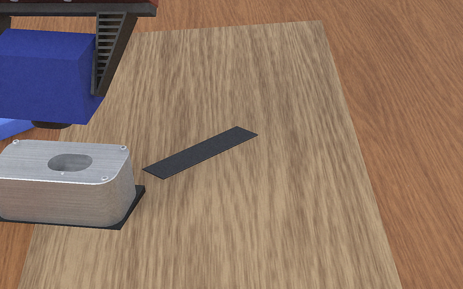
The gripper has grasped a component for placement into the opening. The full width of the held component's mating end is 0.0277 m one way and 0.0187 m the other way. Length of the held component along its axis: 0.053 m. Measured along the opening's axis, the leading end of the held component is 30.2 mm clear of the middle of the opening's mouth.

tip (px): (53, 121)

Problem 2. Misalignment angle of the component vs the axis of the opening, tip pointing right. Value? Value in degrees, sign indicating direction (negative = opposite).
-2

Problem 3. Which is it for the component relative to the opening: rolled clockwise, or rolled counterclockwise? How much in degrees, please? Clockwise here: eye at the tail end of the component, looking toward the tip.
counterclockwise, 1 degree
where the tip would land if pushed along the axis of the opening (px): (61, 162)

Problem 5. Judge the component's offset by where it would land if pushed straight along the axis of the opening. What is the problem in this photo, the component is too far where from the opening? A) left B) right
A
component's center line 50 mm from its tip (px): (41, 48)

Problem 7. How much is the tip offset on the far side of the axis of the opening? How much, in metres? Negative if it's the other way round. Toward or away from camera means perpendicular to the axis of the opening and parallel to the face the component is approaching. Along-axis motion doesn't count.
0.0020

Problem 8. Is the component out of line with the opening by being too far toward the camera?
No
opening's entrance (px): (70, 162)

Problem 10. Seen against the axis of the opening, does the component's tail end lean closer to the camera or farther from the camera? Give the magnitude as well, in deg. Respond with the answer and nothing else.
closer, 1 degree
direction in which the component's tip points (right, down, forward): [0.05, 0.85, 0.53]
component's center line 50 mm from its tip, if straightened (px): (38, 48)
